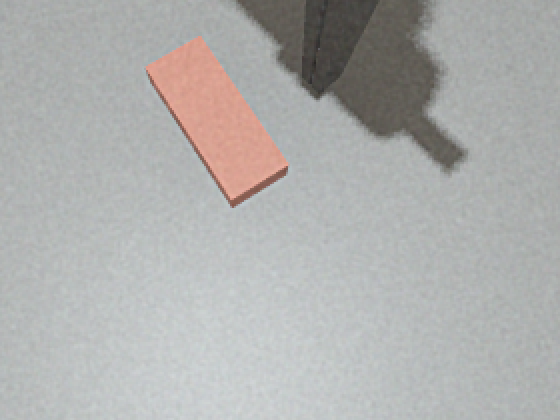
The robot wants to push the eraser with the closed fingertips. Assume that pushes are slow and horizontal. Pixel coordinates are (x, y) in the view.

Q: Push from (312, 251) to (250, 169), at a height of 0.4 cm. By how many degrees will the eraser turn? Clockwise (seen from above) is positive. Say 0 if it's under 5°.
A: 0
